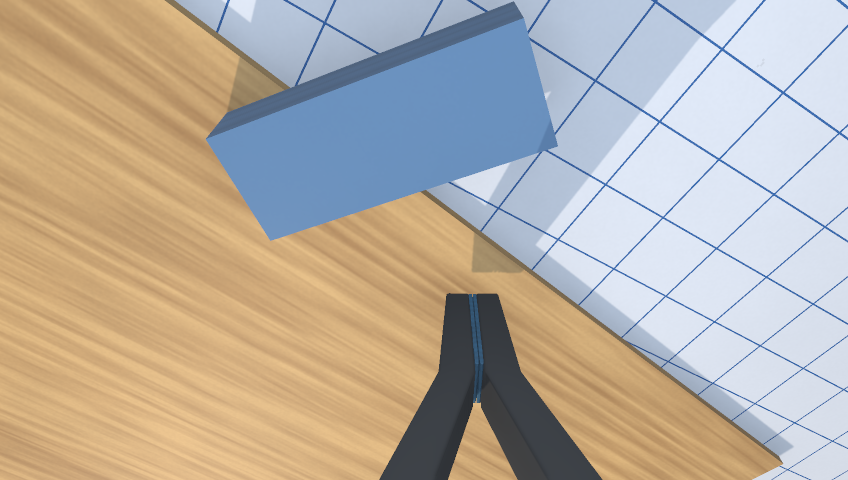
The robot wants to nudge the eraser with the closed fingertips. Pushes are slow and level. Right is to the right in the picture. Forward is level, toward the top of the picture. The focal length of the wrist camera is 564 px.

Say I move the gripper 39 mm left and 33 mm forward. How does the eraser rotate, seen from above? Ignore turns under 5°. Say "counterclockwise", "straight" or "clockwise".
clockwise
